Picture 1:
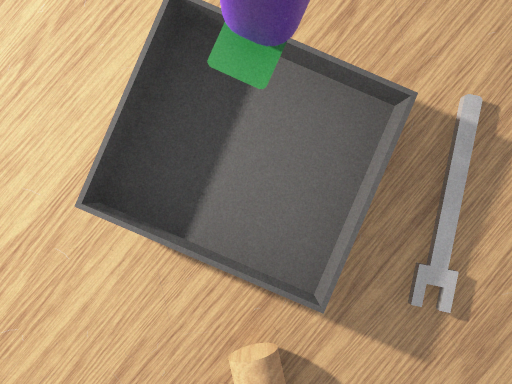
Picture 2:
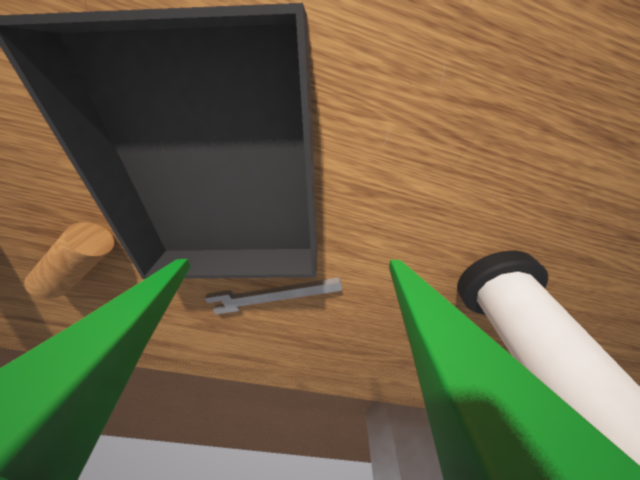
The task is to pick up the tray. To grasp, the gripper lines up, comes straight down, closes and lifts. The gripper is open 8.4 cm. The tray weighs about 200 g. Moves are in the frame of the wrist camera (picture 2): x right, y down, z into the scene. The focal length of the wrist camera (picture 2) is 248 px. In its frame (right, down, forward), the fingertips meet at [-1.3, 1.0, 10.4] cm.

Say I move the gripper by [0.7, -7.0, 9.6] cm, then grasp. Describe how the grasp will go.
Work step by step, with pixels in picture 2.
Open fingertips: [259, 165] and [364, 165]
Their height above the table: 2.2 cm
Way in: clear.
The fingers overlap it by 2.1 cm from their tips.
Width at the pads: 0.3 cm
Once gripped, the pads press on it head-on.
Weight: about 200 g
Center of mass: [212, 170], 8.5 cm horizontally from the middle of where it's gripped
The pads can hold that.
Answer: It's held firmly, and lifts cleanly.
